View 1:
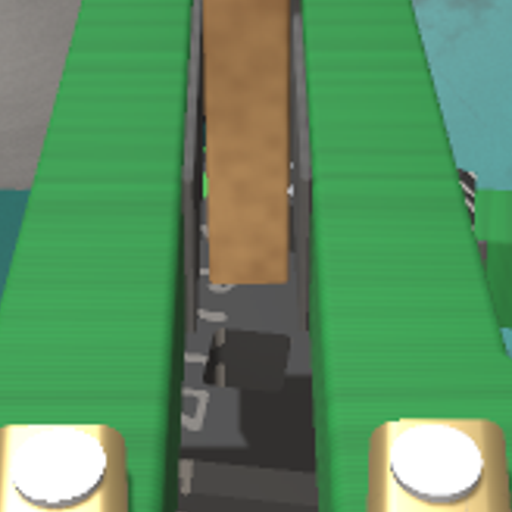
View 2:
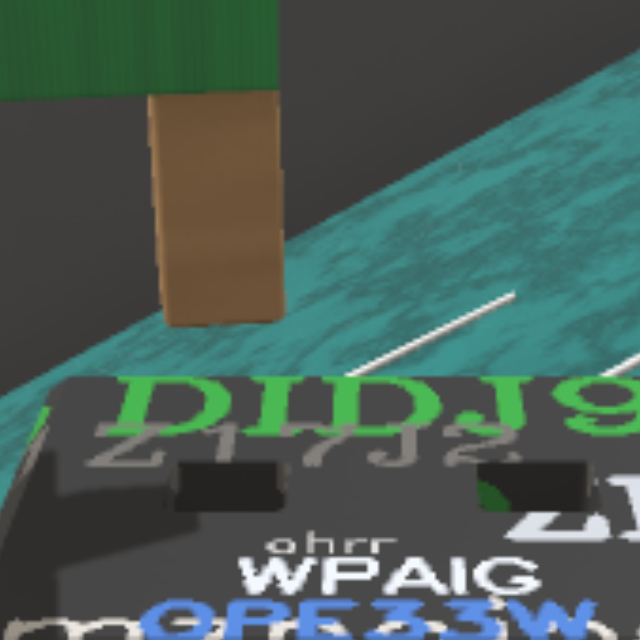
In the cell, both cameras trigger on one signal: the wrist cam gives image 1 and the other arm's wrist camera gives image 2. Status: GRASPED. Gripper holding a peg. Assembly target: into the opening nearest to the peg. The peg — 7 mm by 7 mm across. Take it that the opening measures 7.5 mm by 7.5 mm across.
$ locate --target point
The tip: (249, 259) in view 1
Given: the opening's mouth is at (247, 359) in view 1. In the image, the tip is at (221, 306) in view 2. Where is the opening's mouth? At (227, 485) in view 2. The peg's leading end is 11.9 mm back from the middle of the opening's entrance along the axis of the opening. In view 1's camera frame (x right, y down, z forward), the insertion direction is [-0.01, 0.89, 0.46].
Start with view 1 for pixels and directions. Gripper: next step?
Twist the peg 9 degrees clockwise, as seen from its tail end. Then push it straight in.
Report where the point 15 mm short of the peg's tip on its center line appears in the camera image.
(247, 122)
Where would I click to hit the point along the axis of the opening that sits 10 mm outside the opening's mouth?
(247, 276)
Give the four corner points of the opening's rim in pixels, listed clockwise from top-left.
(215, 327), (292, 335), (282, 392), (201, 384)
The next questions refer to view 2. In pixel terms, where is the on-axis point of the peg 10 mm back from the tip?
(213, 140)
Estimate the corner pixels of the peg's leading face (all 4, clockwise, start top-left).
(159, 290), (274, 284), (287, 323), (165, 330)
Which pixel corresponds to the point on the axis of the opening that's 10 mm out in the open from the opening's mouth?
(221, 335)
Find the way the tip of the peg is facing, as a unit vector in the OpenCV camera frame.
[0.01, 0.89, 0.46]
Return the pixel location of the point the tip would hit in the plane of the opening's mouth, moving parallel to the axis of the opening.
(229, 486)
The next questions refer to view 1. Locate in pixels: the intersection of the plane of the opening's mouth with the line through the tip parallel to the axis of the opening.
(249, 358)
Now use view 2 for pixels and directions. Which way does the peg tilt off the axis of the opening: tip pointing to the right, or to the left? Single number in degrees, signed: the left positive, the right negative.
0
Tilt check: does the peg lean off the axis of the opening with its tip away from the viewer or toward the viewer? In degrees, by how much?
0 degrees
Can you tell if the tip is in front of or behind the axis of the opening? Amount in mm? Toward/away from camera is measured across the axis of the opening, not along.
In front, 0.2 mm
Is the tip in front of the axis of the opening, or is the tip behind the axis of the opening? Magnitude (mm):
In front, 0.2 mm
